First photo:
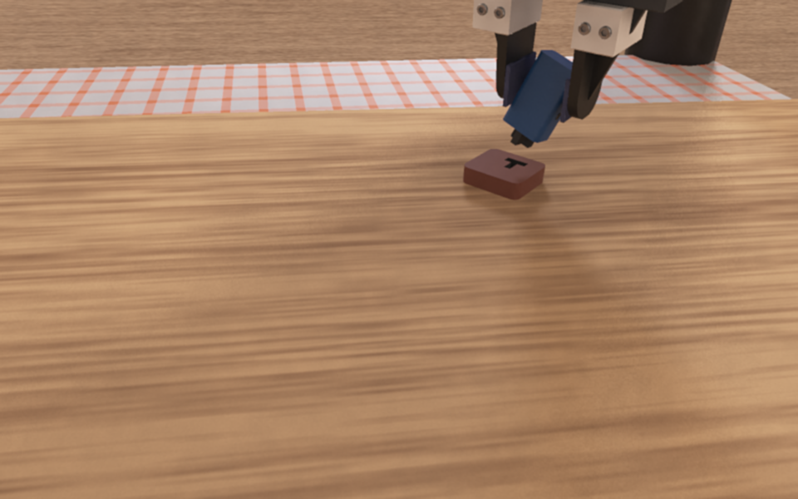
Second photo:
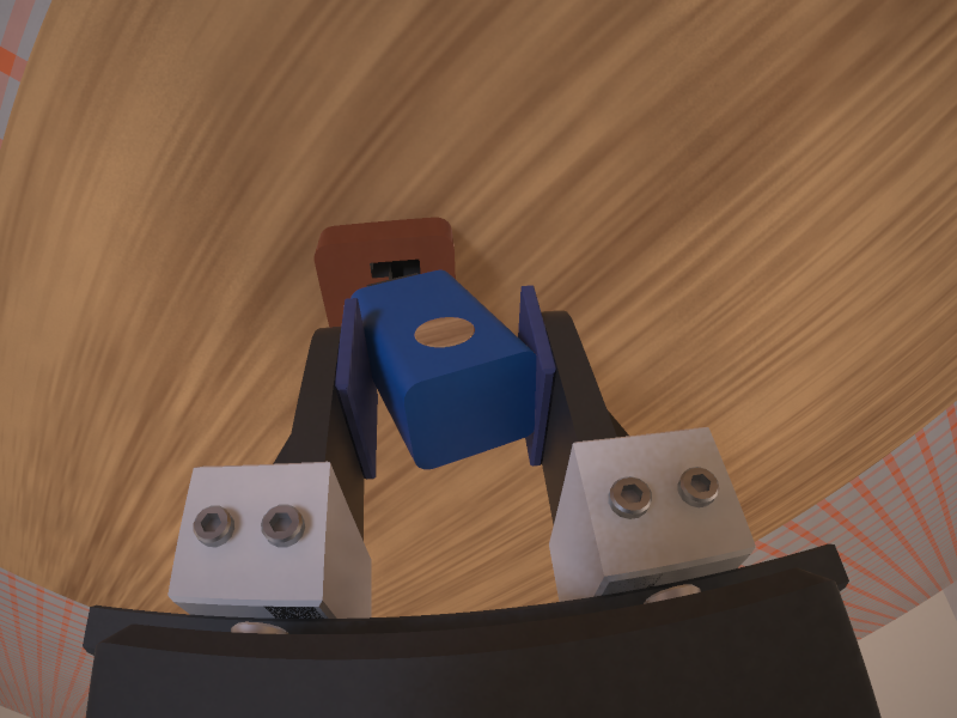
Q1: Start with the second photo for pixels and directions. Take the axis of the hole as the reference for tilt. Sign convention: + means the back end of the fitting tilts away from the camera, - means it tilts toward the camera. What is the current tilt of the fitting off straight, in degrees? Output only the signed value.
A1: -14.0
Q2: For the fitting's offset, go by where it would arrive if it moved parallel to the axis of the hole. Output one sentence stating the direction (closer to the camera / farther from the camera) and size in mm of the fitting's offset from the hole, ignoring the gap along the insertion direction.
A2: The fitting is 2 mm closer to the camera.
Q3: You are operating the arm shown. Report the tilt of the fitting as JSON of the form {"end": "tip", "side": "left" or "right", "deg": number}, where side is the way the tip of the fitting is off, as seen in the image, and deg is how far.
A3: {"end": "tip", "side": "left", "deg": 16.8}
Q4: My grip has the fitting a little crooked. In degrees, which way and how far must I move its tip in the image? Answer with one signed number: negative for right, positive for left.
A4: -16.8°
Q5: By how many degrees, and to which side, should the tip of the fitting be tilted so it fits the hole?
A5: 16.8° to the right
